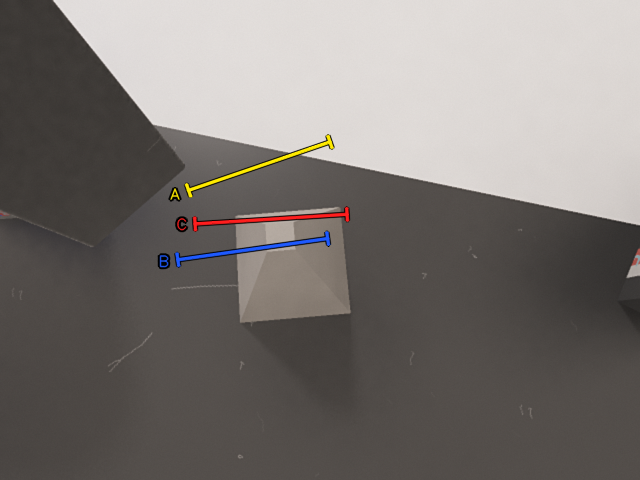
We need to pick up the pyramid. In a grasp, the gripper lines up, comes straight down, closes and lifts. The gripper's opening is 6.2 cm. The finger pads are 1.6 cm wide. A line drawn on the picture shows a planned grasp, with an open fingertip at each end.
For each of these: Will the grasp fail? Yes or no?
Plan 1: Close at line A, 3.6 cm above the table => Yes
